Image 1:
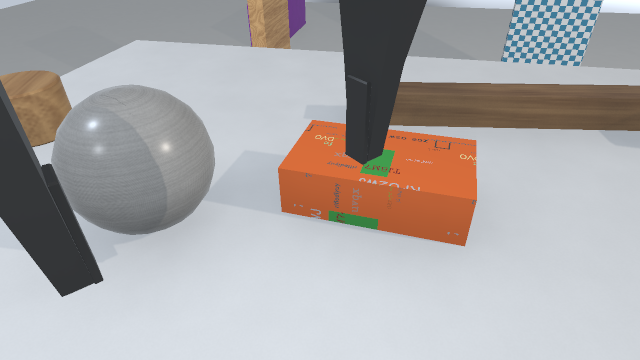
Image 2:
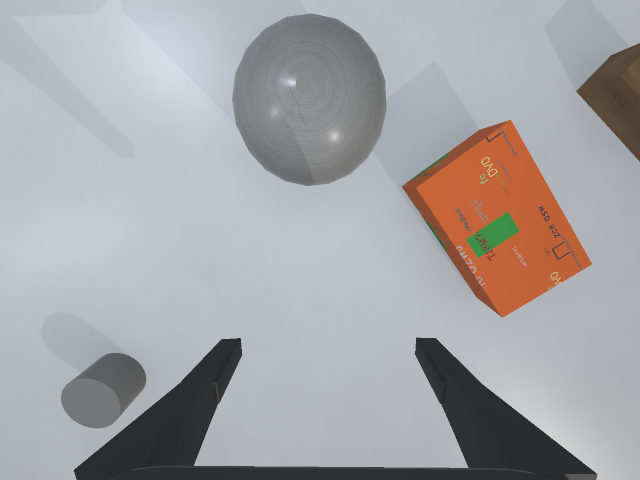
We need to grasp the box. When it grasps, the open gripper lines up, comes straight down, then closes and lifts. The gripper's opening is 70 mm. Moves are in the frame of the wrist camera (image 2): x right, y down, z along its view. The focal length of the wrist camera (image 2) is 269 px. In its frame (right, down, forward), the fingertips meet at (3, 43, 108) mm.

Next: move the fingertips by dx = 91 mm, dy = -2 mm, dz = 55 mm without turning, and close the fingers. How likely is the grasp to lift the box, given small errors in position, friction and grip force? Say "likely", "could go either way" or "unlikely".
unlikely
